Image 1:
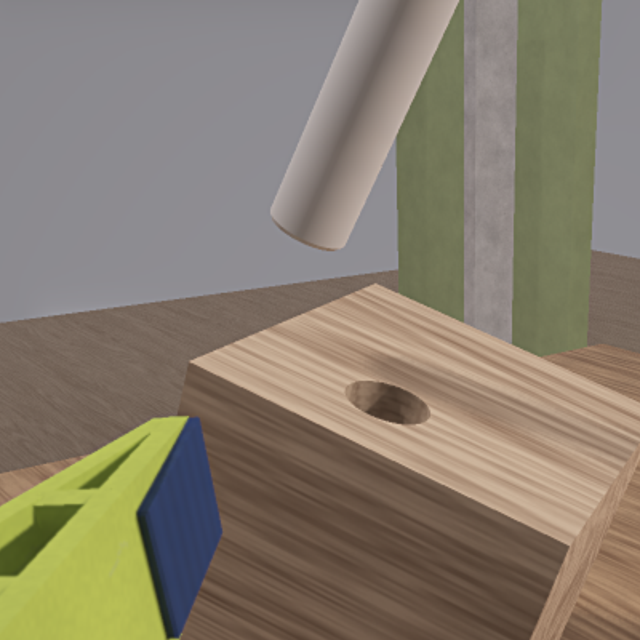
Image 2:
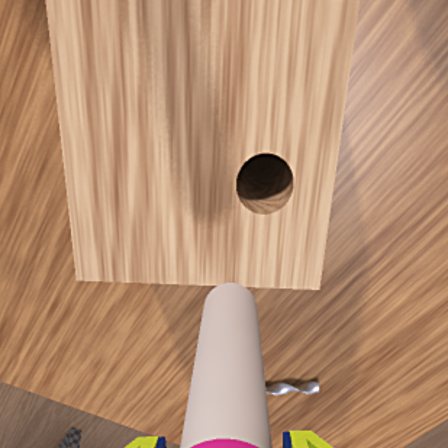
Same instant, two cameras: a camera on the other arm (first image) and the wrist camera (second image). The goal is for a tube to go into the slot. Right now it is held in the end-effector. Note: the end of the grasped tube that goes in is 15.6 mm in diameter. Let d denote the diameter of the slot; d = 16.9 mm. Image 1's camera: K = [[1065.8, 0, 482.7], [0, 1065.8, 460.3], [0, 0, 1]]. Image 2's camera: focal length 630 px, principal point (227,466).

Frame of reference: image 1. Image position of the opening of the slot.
(388,402)

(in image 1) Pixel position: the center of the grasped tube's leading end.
(306,231)

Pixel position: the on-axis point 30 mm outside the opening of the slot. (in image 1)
(434,255)

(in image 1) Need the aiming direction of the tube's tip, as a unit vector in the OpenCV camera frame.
[-0.46, 0.78, 0.43]

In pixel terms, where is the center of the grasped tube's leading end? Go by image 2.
(230,308)

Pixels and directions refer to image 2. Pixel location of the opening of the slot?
(264,184)

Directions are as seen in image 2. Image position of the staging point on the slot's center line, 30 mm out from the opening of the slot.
(271,216)

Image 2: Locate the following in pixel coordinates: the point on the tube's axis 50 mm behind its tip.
(228,368)

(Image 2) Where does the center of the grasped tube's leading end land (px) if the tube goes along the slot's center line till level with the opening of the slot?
(229,280)

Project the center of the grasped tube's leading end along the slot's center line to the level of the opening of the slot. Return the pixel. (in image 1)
(280,330)

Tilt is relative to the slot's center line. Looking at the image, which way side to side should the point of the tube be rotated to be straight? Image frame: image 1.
Right

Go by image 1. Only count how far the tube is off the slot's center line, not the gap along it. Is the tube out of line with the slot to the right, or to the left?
left

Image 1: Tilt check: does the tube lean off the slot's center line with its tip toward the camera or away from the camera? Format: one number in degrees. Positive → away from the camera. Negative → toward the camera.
+2

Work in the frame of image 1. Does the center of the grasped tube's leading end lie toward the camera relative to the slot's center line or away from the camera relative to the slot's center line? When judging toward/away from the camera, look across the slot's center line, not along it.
away

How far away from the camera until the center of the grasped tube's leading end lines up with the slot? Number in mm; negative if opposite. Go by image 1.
-19

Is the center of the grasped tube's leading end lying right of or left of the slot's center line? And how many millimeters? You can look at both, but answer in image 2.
left, 13 mm

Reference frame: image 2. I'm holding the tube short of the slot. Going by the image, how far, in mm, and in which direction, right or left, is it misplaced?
13 mm, left
